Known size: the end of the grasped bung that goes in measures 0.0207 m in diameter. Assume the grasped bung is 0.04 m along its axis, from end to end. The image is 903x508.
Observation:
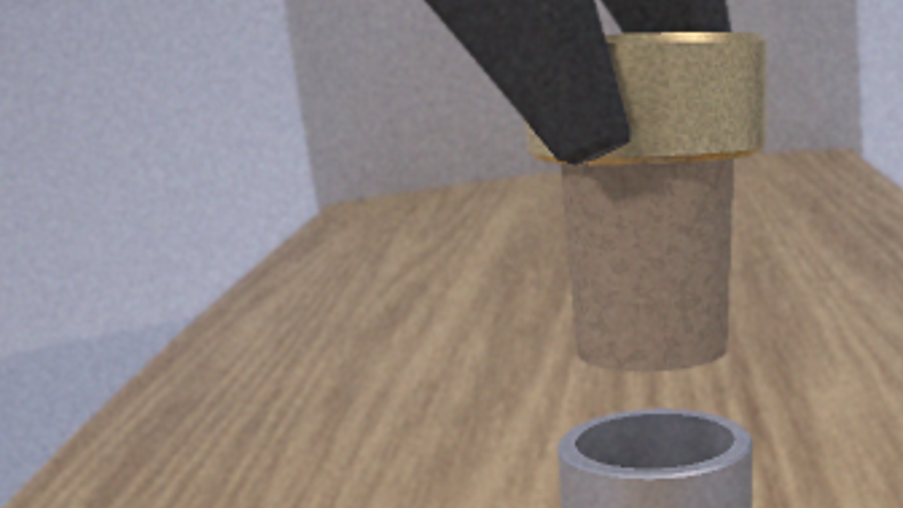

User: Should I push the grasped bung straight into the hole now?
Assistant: Yes. It's lined up and straight, so push it straight in.
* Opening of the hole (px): (655, 439)
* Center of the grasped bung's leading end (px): (652, 350)
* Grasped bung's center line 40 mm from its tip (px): (644, 34)
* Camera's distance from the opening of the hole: 14.8 cm
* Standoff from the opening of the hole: 12.2 mm
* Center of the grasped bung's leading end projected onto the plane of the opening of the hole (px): (654, 439)
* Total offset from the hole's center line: 0.0 mm
